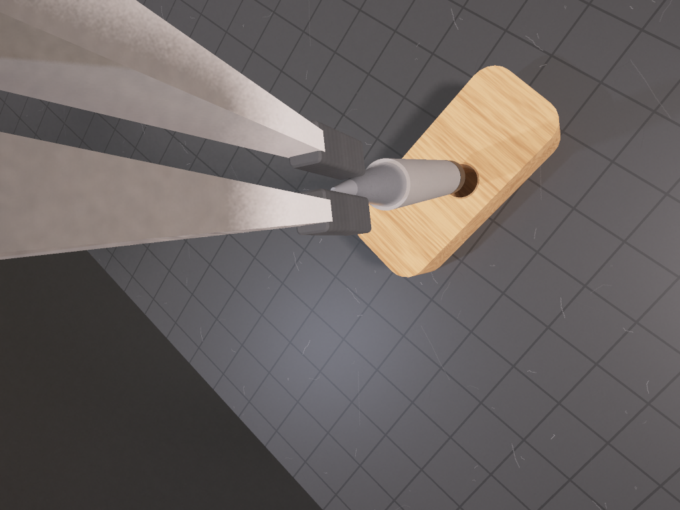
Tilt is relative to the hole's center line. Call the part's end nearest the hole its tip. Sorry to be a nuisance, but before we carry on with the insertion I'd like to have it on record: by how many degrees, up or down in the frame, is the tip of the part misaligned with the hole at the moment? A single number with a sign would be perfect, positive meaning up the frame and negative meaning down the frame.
+8°
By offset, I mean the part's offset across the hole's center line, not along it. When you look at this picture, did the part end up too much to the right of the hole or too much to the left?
left
